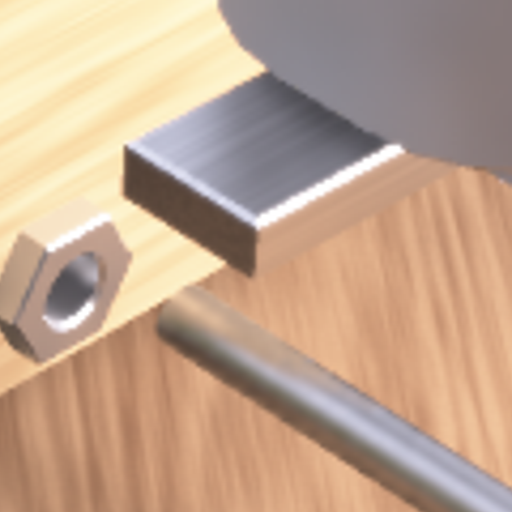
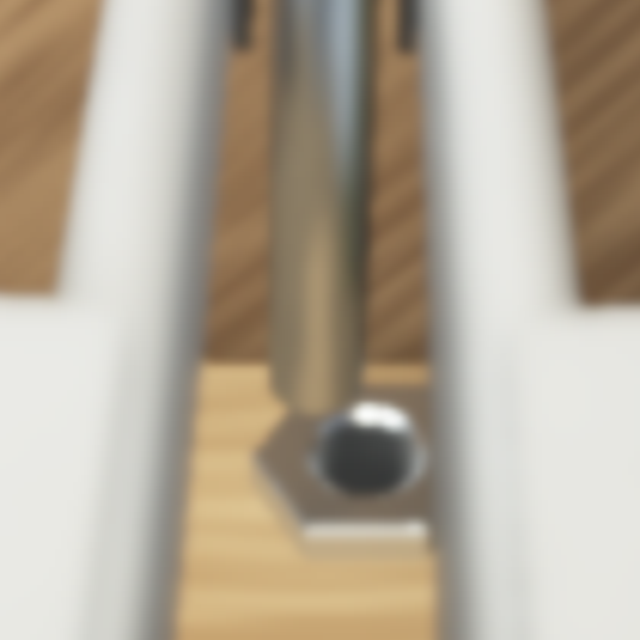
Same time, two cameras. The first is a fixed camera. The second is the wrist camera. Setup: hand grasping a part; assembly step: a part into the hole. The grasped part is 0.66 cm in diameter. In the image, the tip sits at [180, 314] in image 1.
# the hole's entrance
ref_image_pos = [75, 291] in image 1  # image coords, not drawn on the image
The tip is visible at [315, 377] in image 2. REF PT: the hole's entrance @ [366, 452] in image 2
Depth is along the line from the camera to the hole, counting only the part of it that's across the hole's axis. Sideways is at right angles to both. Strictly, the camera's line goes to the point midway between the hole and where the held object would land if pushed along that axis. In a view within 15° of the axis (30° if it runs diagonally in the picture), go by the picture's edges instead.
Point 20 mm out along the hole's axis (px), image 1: [224, 387]
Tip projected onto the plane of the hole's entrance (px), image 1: [102, 264]
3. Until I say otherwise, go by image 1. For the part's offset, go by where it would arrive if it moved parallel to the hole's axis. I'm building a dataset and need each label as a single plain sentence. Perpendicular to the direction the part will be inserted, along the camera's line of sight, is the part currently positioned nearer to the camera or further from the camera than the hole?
It is positioned further from the camera.
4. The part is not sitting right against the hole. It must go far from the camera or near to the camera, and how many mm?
Near to the camera, by 1.4 mm.
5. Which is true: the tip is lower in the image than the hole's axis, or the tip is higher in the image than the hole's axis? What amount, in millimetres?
3.6 mm higher
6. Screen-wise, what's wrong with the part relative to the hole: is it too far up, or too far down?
It's too far up on the screen.
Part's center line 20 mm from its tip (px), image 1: [329, 411]
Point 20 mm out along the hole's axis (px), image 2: [370, 272]
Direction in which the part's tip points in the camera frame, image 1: [-0.66, -0.44, 0.60]
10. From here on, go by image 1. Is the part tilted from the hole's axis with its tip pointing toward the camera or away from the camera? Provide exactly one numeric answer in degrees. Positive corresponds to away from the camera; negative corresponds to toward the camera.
1.5
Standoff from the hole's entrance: 10.6 mm
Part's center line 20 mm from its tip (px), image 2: [321, 179]
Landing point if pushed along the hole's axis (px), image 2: [315, 468]
